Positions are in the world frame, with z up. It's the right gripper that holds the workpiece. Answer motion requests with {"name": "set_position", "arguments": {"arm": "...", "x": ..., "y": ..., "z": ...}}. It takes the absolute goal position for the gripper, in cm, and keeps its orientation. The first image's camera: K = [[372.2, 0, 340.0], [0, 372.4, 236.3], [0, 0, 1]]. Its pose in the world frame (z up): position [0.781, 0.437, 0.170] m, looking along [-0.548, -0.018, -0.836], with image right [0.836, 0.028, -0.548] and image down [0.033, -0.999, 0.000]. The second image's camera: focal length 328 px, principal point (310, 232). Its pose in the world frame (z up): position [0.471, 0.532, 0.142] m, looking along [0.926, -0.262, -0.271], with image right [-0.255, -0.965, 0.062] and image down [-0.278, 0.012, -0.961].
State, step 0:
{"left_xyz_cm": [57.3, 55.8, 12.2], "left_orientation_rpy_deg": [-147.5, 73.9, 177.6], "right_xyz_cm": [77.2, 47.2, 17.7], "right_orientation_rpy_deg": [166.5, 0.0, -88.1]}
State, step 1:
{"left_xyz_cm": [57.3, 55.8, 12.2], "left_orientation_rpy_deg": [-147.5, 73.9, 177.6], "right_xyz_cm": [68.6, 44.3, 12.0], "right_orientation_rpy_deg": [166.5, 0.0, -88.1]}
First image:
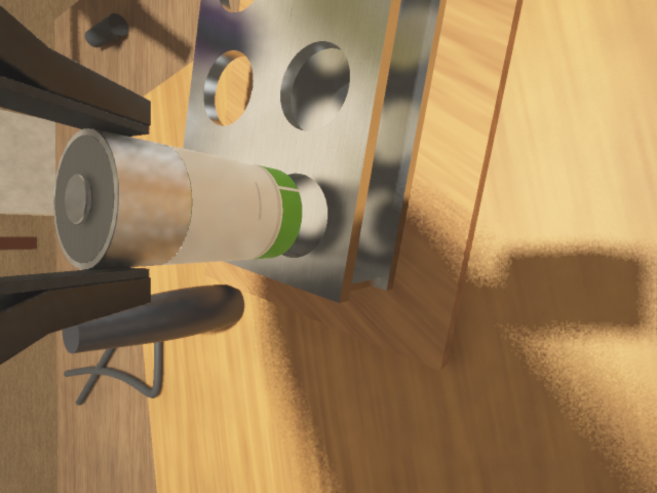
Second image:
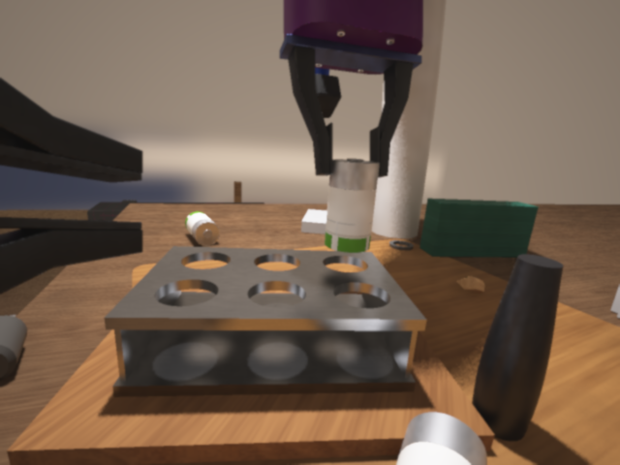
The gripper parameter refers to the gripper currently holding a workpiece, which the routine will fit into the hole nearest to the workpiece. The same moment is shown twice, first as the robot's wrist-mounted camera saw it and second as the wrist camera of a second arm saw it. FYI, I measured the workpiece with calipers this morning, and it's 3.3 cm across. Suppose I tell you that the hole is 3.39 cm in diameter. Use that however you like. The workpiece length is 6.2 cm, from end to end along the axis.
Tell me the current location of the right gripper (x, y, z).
[68.6, 44.3, 12.0]
